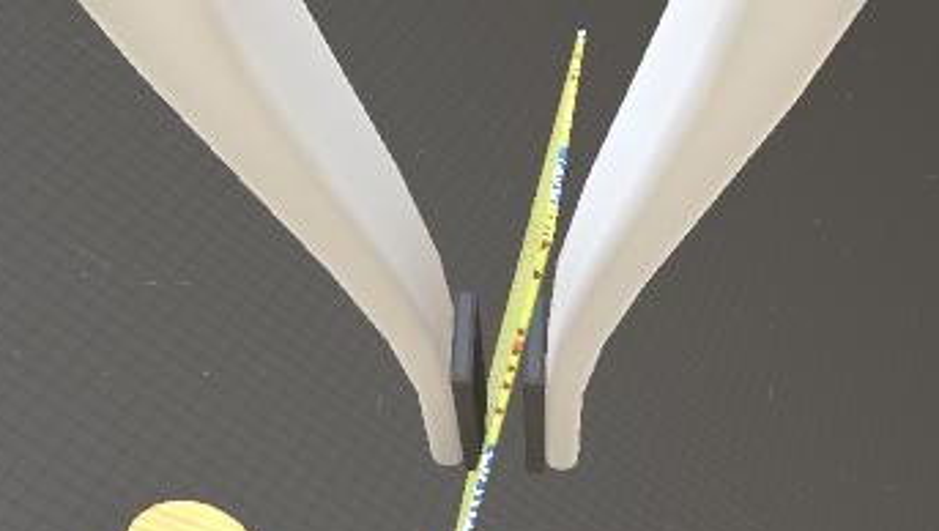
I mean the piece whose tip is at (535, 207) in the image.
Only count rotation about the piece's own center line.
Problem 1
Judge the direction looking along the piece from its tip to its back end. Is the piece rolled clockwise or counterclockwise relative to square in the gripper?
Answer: Counterclockwise

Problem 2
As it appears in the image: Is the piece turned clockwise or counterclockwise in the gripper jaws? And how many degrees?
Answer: Clockwise, 14 deg

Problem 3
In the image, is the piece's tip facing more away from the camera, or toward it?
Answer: Away

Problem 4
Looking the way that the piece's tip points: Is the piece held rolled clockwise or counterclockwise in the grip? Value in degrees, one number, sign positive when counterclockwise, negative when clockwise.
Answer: -14
